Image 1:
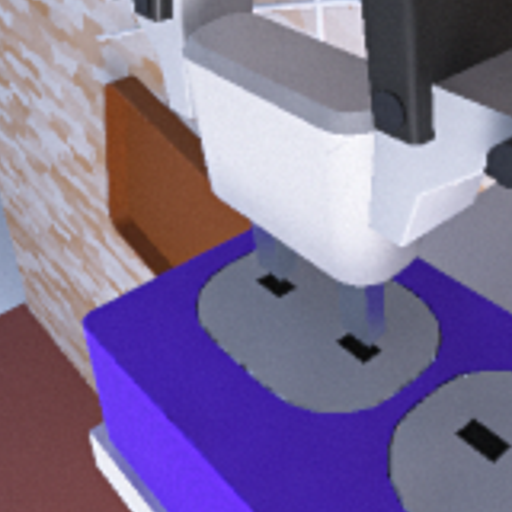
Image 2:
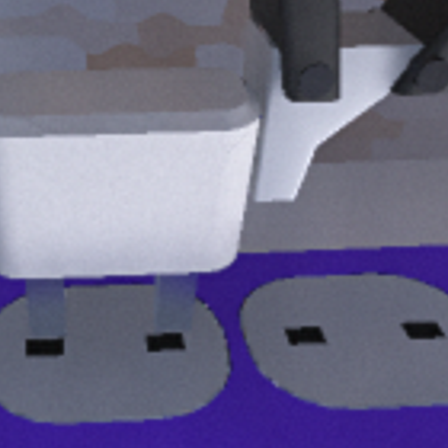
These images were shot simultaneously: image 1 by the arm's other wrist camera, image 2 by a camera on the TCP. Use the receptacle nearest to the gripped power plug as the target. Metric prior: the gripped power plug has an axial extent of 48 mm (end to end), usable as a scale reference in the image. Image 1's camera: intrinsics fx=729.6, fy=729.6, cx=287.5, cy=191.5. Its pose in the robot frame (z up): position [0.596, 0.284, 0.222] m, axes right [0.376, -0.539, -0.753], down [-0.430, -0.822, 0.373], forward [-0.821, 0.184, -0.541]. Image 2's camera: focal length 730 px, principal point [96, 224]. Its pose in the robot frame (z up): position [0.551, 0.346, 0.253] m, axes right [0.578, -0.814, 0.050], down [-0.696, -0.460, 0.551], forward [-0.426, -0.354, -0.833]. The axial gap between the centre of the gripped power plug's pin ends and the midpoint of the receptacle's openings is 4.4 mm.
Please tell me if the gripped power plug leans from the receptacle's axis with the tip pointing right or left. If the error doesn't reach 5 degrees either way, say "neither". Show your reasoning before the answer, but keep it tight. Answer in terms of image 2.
Tip at [110, 327]
30 mm back along its center line: [112, 195]
If it were straight, that would be at [109, 181]
The difference has a component of 2.8 px right
At about 6.51 px/mm, that's 2.8 / 6.51 = 0.4 mm
Its rear end leans asin(0.4 / 30) = 1° that way, so its tip points left
So: neither
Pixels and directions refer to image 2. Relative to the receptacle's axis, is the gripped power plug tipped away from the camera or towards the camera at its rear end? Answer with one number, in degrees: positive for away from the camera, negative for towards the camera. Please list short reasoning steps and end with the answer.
If it were straight, the gripped power plug would be seen about 48° from end-on
It's seen about 41° from end-on
Its rear end leans 48 - 41 = 7° towards the camera, so its tip points away from the camera
So: -7
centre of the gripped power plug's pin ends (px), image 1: [318, 298]
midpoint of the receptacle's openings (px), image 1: [315, 313]
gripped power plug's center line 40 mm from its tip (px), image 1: [295, 107]
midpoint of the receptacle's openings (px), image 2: [104, 344]
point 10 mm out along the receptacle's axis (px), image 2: [104, 302]
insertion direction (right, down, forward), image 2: [0.02, 0.83, 0.55]
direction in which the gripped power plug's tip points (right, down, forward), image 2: [0.00, 0.76, 0.65]
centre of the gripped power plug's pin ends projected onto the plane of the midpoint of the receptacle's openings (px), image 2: [110, 345]
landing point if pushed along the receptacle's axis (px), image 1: [318, 316]
